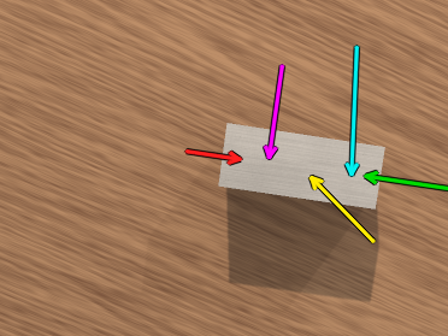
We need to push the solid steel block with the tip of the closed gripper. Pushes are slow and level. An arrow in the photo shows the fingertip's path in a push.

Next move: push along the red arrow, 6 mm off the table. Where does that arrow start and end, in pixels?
From (187, 151) to (239, 159)

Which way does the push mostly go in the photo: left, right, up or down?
right

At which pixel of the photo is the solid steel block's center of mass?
(301, 167)

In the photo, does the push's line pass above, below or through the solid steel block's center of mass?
Through it

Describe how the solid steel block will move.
It slides along with almost no turn.
